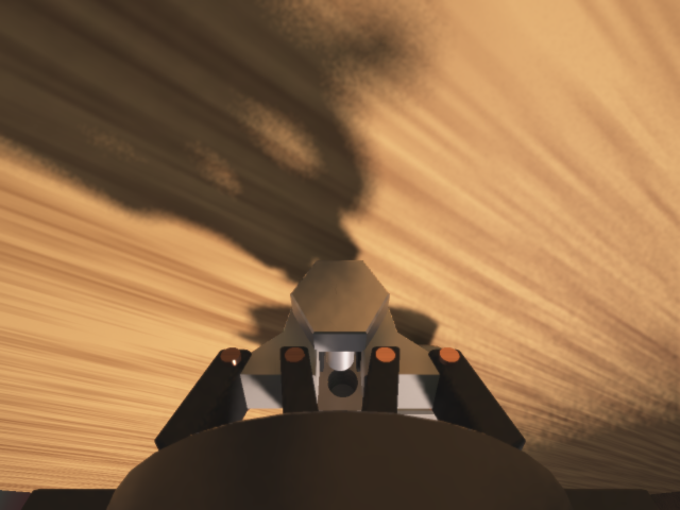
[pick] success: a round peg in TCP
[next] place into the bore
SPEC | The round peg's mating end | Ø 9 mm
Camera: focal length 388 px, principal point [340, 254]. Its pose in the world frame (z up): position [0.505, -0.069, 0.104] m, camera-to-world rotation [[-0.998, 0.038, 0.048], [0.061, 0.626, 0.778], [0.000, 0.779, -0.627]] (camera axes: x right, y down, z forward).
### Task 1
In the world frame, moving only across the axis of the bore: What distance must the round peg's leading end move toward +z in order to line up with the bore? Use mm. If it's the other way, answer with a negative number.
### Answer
0.0
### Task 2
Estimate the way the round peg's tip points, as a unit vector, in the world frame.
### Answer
[0.06, 1.00, 0.00]
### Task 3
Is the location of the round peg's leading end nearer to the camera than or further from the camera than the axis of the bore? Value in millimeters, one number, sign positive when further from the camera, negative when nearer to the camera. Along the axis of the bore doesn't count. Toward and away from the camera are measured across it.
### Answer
0.0
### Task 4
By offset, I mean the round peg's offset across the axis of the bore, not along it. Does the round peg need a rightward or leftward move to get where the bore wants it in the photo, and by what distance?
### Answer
Rightward, 1.1 mm
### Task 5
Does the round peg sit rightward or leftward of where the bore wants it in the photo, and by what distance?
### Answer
Leftward, 1.1 mm
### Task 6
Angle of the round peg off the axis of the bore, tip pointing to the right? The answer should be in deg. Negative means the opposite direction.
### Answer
0
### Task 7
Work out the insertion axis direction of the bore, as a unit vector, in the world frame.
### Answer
[0.06, 1.00, 0.00]
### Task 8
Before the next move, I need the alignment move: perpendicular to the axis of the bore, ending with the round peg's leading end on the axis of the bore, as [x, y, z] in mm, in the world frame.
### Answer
[-1.0, 0.1, 0.0]
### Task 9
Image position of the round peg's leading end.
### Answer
[339, 357]
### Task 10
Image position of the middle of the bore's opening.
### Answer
[342, 382]
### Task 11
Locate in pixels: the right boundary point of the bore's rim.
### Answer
[357, 382]
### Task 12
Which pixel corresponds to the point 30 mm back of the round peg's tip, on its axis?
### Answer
[339, 310]
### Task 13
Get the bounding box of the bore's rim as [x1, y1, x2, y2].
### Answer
[327, 367, 357, 397]
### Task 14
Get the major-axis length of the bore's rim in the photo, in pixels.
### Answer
30 px
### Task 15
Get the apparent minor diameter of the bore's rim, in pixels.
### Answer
30 px
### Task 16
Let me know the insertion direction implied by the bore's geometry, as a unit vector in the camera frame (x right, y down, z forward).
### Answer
[0.00, 0.63, 0.78]
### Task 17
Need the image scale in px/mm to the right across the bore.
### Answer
2.7
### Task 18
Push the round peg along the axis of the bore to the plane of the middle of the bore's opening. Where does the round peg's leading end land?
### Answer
[339, 382]
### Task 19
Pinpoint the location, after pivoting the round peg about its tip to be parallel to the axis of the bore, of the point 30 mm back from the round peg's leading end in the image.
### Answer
[340, 309]
